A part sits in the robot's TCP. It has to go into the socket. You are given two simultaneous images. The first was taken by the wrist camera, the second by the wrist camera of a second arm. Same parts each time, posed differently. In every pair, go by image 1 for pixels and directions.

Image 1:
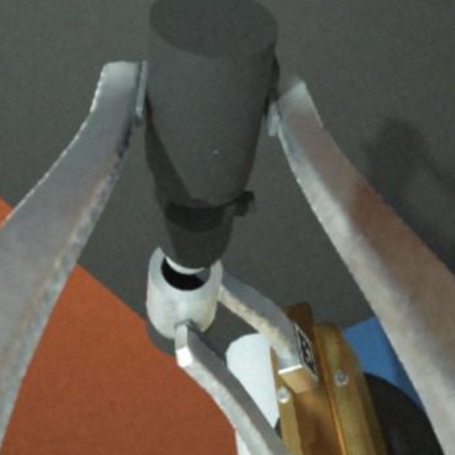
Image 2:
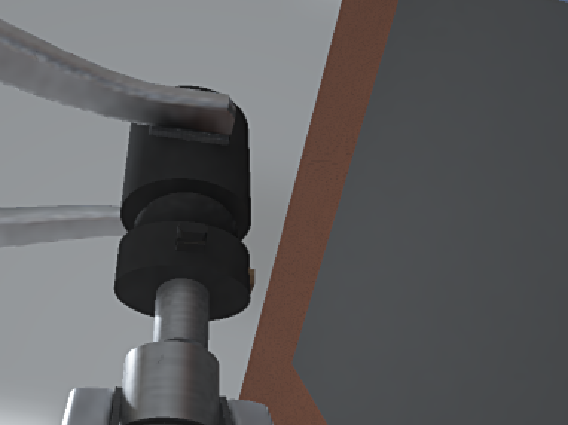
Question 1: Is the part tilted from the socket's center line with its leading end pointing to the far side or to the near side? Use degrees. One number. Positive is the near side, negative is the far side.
0
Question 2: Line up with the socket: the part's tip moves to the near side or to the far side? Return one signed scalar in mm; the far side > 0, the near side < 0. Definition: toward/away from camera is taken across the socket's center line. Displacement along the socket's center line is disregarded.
-1.5
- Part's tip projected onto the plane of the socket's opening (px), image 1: (186, 263)

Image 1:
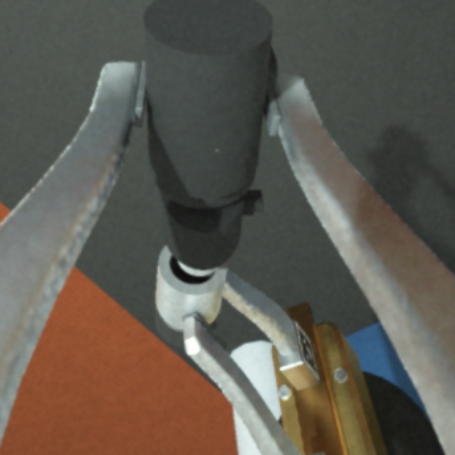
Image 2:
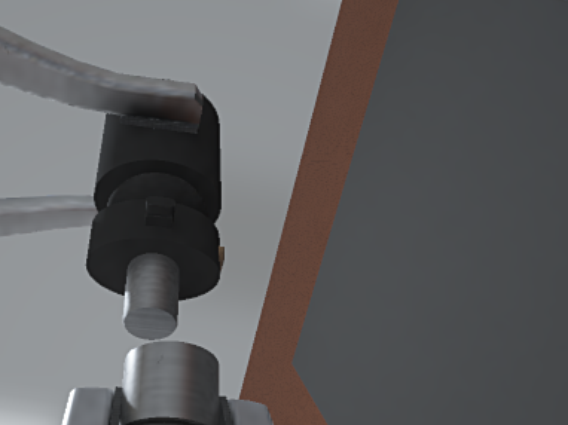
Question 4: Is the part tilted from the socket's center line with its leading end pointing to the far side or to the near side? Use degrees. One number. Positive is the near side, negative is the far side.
-1
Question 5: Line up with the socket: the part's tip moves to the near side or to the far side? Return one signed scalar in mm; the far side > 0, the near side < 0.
4.6
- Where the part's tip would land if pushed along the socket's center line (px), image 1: (196, 279)

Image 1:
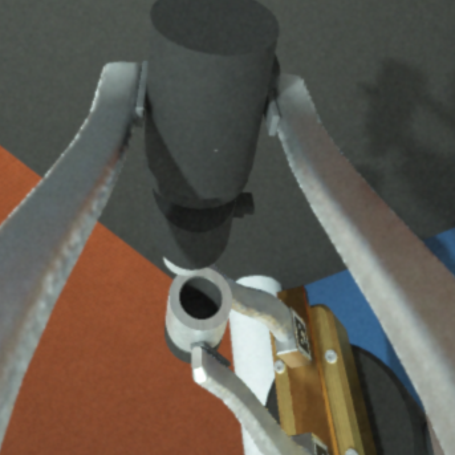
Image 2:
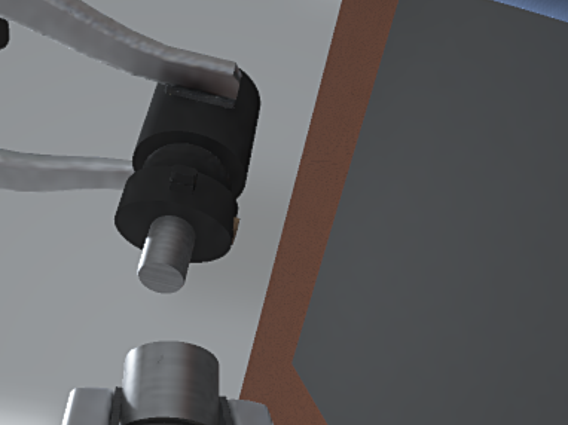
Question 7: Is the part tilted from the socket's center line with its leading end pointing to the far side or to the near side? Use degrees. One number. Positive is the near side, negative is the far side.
9
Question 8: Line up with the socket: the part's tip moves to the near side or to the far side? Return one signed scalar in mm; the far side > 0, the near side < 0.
4.0
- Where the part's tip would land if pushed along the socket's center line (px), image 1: (177, 305)

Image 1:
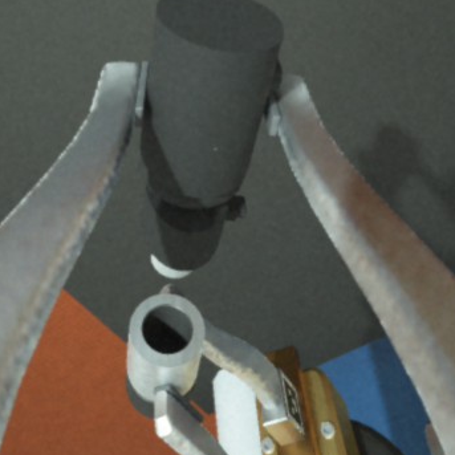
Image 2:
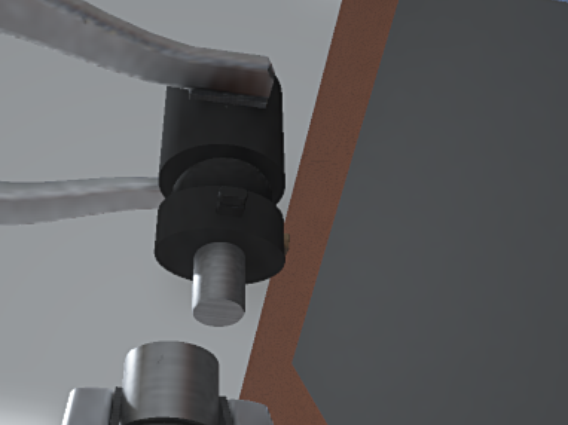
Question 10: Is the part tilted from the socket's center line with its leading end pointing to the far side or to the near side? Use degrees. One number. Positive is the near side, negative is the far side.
1
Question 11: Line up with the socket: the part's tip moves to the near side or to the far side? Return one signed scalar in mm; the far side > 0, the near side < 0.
-8.9
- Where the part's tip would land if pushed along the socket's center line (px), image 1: (168, 294)
